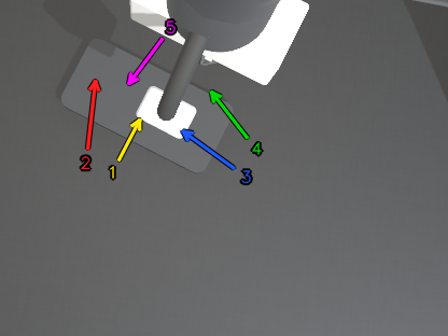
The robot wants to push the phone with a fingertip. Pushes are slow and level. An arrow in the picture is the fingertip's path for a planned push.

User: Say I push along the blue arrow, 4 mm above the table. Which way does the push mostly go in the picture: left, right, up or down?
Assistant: left

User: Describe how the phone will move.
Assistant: It slides along with almost no turn.
